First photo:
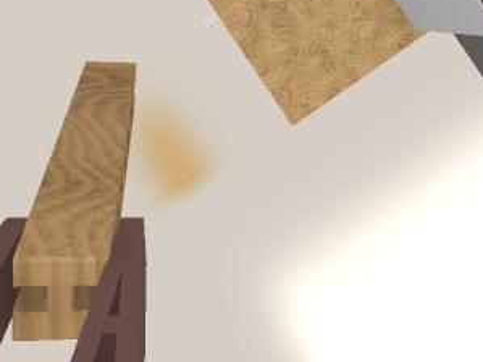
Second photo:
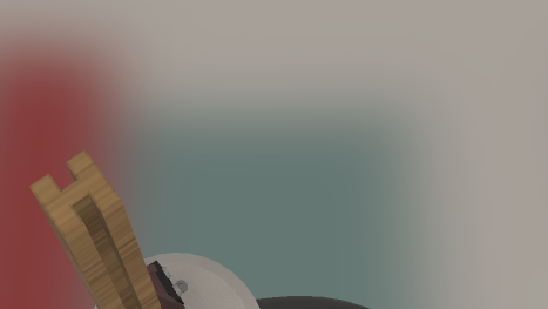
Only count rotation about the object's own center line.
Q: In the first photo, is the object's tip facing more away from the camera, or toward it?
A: Away

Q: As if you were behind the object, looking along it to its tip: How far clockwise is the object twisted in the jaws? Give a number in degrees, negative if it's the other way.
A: 5

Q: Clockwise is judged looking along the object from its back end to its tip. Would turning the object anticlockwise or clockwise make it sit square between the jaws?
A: Anticlockwise
